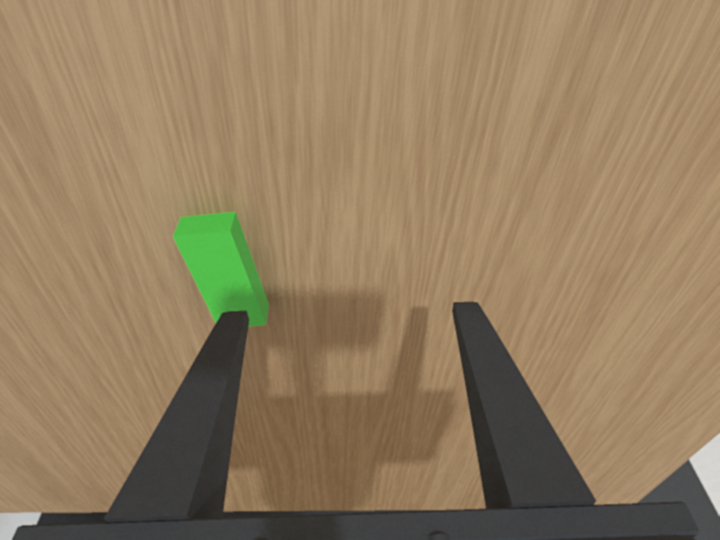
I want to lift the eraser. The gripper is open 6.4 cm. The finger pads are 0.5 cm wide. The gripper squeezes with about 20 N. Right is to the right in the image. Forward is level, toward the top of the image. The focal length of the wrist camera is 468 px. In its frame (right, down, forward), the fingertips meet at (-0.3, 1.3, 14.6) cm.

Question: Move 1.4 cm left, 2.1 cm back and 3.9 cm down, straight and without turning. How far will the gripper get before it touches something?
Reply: About 3.9 cm

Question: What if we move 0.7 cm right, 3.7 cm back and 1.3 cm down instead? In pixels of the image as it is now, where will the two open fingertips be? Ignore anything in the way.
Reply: (285, 353) and (450, 346)

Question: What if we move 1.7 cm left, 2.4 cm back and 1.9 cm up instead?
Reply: (198, 411) and (399, 404)

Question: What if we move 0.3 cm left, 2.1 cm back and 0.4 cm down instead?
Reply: (250, 345) and (433, 338)

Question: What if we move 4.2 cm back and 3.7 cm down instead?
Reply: (276, 313) and (425, 307)
